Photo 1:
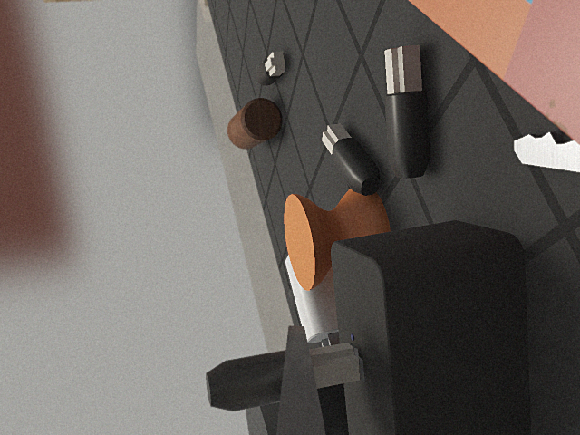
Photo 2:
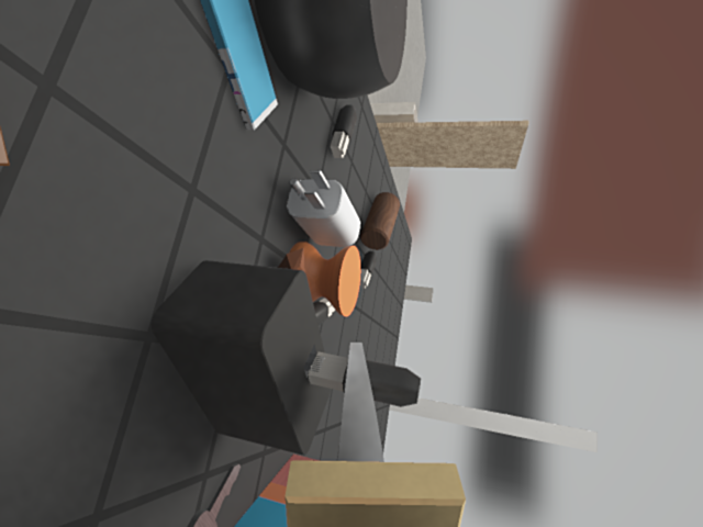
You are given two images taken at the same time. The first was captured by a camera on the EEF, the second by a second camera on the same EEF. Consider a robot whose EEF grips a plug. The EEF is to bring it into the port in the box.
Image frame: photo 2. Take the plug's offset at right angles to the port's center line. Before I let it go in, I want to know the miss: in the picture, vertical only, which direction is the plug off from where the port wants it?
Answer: Down

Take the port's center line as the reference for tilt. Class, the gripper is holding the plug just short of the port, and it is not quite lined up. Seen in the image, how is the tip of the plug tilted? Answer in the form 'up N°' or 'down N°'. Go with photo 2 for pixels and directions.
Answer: up 2°

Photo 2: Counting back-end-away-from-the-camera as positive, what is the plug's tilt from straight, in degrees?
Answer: 2 degrees

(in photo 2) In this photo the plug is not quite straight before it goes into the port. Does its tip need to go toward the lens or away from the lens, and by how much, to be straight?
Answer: Away from the lens, 2°

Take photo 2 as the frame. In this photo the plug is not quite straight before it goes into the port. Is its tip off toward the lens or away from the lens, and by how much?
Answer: Toward the lens, 2°
